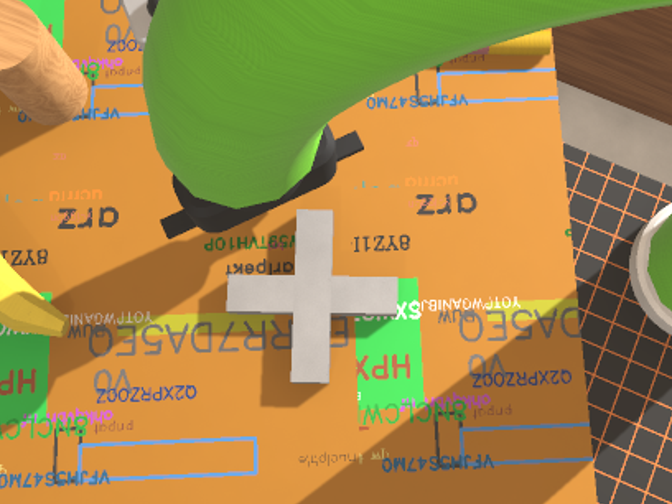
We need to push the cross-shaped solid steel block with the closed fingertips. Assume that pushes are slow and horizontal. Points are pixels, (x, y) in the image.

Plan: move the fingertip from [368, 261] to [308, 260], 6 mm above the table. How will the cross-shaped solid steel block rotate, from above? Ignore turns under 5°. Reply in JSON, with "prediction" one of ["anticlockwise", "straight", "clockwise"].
{"prediction": "anticlockwise"}

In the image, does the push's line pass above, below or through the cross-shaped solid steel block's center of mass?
Above it

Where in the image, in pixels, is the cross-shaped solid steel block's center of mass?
[312, 295]

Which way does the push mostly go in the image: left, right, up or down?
left
